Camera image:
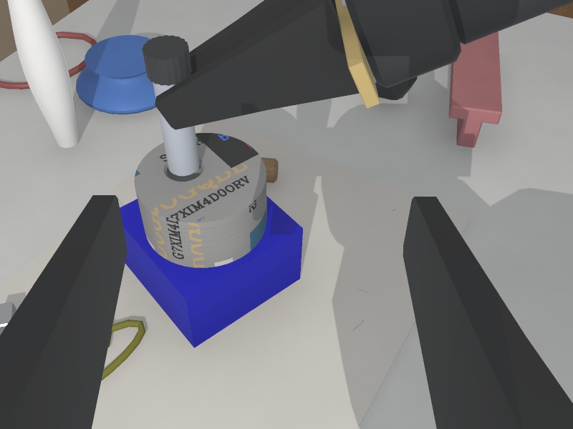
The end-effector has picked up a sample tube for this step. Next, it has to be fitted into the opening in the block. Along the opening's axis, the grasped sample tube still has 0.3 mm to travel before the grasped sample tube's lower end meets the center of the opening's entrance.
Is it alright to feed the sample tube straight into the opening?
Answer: Yes. It's lined up and straight, so guide it straight in.
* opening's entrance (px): (184, 167)
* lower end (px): (184, 166)
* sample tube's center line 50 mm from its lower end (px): (171, 88)
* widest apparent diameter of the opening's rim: 35 px
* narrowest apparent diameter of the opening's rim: 23 px
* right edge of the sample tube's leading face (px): (198, 164)
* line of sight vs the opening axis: 48°
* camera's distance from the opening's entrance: 33.4 cm
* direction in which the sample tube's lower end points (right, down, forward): [0.00, 0.68, 0.73]
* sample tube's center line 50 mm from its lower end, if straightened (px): (173, 89)
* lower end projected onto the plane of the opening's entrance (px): (184, 167)
